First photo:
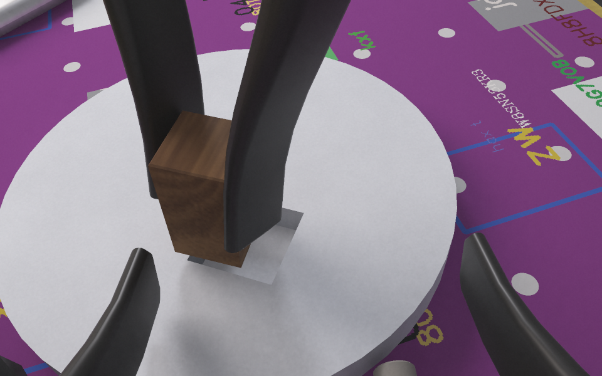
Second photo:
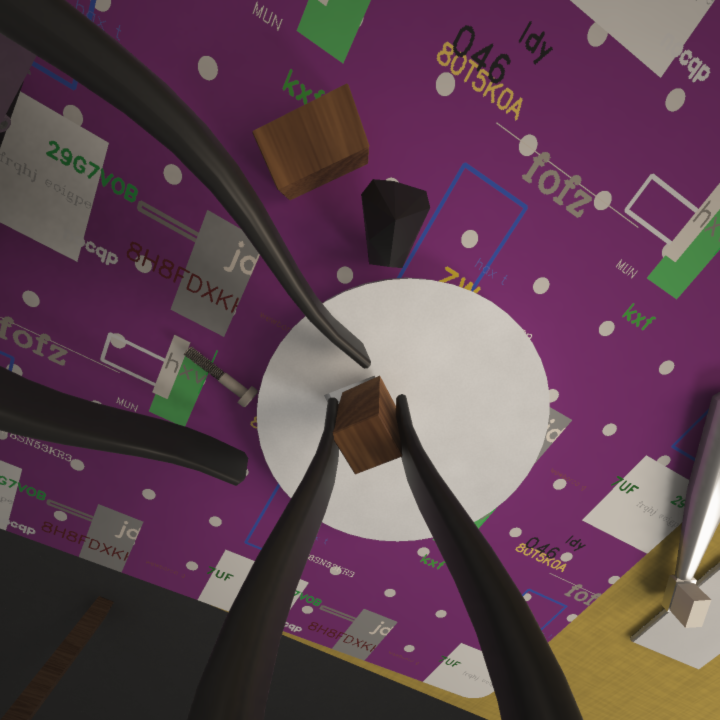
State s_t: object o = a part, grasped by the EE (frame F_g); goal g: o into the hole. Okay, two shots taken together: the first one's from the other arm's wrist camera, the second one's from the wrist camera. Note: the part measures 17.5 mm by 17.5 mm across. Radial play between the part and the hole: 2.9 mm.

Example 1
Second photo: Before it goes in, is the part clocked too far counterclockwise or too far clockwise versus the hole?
counterclockwise
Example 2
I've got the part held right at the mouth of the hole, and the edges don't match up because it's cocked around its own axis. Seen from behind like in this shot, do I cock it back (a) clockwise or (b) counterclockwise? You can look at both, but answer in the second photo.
a
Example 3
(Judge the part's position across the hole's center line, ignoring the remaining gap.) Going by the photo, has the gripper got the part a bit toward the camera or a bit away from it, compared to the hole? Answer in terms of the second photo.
A bit toward the camera, 4.6 mm.
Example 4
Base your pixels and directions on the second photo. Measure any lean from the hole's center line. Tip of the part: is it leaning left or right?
Right.
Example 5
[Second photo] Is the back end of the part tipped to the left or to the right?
left
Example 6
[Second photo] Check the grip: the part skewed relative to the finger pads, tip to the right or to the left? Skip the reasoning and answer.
right
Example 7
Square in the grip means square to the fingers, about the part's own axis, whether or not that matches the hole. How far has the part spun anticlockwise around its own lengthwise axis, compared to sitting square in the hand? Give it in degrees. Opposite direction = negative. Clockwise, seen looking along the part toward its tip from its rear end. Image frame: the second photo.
25
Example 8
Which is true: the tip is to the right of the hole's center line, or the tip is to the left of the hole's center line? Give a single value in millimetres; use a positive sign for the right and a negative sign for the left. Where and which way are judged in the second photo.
4.8
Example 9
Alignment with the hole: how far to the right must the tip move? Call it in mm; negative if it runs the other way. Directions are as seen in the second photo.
-4.8
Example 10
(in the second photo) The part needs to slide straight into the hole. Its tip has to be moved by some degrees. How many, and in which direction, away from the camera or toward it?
2 degrees, away from the camera.
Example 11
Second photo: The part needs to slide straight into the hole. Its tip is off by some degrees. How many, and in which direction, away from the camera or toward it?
2 degrees, toward the camera.
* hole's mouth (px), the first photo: [247, 235]
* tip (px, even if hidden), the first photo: [220, 232]
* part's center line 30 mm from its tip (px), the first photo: [205, 152]
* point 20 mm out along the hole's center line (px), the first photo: [235, 185]
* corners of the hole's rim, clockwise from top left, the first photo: [226, 193], [303, 212], [271, 284], [186, 260]
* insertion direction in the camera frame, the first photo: [0.06, 0.66, 0.75]
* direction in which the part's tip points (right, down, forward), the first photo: [-0.01, 0.64, 0.77]
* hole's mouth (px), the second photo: [359, 408]
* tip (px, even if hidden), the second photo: [370, 400]
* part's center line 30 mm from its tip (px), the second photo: [366, 441]
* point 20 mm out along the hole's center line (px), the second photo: [359, 432]
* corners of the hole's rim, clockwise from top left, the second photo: [323, 395], [374, 375], [394, 421], [345, 439]
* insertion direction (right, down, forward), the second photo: [-0.01, -0.31, 0.95]
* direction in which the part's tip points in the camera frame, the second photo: [0.06, -0.34, 0.94]
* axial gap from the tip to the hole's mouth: 2.2 mm
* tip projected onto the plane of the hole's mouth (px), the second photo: [370, 398]
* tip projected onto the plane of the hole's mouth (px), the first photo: [221, 237]
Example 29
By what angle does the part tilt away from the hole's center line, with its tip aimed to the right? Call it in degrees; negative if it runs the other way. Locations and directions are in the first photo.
-3
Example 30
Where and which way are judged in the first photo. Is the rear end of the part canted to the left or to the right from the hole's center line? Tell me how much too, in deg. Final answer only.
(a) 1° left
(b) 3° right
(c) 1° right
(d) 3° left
b
